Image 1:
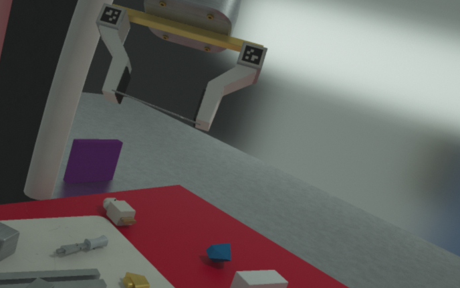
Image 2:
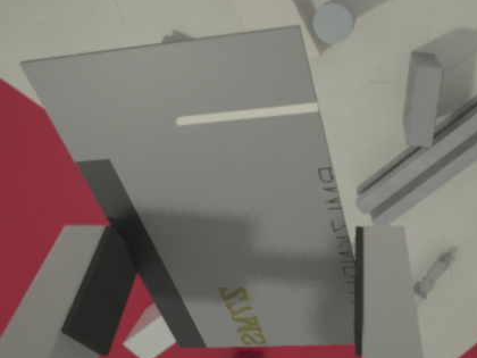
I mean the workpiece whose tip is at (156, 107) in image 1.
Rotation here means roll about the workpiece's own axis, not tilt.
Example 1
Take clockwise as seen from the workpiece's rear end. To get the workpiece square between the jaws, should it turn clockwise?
Yes
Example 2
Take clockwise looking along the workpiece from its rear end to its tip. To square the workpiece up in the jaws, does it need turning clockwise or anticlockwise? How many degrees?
5° clockwise
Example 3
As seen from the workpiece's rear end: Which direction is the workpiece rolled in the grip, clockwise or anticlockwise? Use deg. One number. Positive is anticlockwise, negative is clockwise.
5
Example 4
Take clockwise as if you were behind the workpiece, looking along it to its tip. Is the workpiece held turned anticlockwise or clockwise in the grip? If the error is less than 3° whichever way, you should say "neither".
Anticlockwise
